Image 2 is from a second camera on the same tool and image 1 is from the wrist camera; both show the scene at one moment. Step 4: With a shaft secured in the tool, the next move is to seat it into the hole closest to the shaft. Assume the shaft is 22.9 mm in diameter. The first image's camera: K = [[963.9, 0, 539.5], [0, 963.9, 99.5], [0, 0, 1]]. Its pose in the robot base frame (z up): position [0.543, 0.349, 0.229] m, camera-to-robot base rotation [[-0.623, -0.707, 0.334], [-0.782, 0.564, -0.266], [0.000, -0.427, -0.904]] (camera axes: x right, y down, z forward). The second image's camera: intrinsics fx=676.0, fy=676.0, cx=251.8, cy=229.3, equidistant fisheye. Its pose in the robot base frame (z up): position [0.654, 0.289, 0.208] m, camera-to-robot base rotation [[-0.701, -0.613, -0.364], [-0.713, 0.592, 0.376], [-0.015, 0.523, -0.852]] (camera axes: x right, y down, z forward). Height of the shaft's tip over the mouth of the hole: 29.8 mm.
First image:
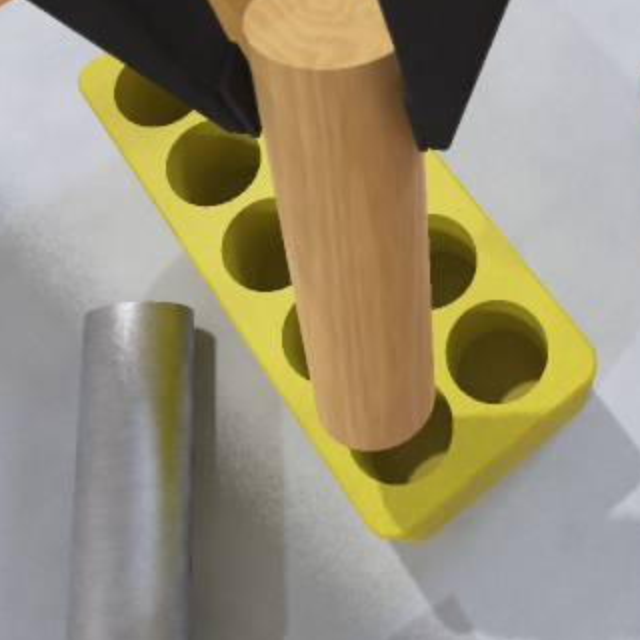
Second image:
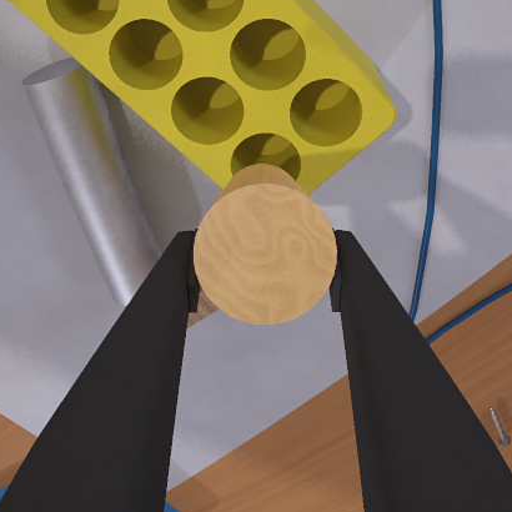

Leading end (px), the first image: (376, 396)
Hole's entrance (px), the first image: (400, 428)
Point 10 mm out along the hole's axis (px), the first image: (393, 422)
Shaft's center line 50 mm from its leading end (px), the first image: (356, 223)
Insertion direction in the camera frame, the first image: [0.00, 0.43, 0.90]
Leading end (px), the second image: (262, 202)
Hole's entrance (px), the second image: (265, 165)
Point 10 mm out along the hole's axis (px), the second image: (265, 179)
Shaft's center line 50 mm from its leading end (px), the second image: (263, 223)
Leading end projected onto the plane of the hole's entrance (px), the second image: (262, 158)
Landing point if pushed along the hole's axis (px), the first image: (396, 416)

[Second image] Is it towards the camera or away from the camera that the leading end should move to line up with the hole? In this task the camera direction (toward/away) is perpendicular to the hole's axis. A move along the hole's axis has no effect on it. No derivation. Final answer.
Away

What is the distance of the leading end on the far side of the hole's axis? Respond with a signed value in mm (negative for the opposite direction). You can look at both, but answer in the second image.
-2.4

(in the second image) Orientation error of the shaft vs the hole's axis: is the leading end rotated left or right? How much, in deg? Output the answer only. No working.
0°

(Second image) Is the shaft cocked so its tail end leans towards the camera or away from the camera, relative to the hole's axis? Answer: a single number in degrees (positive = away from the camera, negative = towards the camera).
-24

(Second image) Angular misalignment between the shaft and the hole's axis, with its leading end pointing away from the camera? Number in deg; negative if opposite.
24

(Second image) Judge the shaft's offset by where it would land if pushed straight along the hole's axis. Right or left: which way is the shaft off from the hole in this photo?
It's off to the left.

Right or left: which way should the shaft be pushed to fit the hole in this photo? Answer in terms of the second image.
It should be pushed to the right.

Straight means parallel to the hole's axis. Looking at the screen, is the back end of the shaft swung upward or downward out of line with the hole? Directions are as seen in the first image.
upward

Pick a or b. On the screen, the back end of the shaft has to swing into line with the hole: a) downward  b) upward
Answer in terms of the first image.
a

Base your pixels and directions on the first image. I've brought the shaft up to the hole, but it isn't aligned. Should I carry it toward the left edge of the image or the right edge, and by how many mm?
The right edge, 0.9 mm

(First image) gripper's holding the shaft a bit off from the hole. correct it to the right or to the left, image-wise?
to the right
